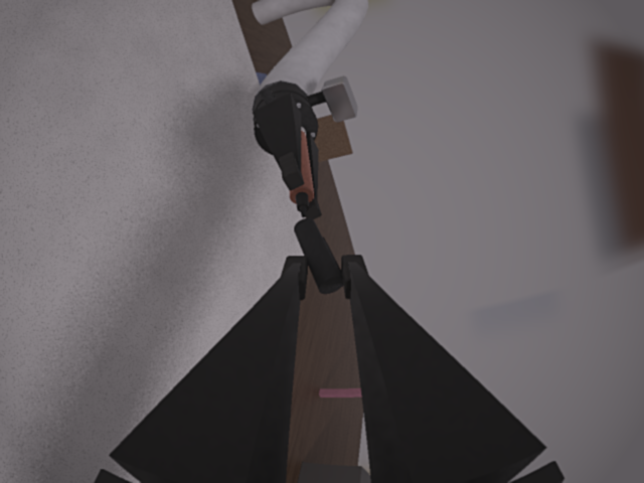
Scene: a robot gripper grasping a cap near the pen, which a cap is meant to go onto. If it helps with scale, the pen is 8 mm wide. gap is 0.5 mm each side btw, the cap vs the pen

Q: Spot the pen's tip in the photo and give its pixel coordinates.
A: [303, 216]
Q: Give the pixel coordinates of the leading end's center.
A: [304, 226]
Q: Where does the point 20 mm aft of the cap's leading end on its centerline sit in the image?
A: [316, 252]
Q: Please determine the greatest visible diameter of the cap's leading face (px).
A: 23 px
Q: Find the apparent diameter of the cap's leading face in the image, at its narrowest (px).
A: 16 px
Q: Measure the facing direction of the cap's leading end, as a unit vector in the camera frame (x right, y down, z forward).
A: [-0.35, -0.69, 0.63]
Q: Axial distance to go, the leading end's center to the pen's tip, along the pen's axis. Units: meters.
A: 0.006 m
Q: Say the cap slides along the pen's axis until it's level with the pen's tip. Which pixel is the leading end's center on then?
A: [303, 219]
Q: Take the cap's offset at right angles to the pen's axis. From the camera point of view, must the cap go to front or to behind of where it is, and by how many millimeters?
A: To front, 3 mm
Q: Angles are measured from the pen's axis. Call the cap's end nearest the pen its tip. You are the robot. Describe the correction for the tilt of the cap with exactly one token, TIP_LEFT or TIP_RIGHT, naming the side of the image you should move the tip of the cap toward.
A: TIP_RIGHT
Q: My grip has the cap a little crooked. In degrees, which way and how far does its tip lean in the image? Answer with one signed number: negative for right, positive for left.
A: 13.5°
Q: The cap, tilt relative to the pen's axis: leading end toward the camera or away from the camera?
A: Away
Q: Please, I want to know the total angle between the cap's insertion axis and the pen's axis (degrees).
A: 14.3°
